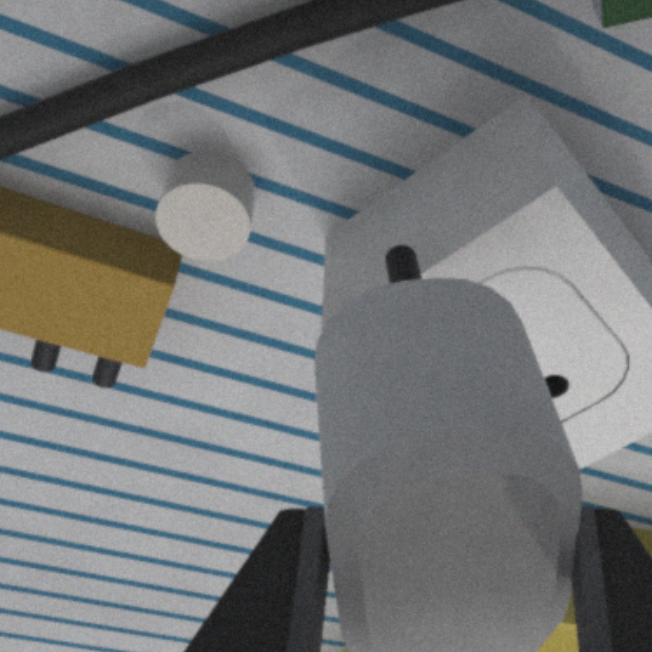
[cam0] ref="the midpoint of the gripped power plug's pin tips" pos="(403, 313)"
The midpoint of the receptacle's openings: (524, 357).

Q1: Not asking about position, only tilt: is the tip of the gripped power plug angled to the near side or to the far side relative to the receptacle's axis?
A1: Far side

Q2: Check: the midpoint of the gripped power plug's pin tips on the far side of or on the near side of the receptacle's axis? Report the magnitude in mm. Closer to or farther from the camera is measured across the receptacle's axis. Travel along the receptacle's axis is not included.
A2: 27.0 mm to the near side

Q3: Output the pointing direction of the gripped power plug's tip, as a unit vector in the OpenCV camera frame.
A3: [-0.16, -0.61, 0.78]

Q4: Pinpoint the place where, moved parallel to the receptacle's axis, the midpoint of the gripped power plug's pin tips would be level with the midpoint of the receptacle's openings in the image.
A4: (399, 249)

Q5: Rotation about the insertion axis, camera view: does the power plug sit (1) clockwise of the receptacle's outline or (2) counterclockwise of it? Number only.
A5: 1

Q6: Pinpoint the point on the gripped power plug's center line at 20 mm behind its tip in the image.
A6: (422, 404)

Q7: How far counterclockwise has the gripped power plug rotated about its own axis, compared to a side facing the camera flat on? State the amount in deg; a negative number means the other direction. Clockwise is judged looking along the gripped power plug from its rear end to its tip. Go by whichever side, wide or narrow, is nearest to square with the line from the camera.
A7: -7

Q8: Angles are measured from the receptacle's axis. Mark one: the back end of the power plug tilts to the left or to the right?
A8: right

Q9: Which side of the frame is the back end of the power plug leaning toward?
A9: Right

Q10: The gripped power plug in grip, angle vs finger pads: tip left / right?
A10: Left

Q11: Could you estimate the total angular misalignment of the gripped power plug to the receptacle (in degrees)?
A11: 6
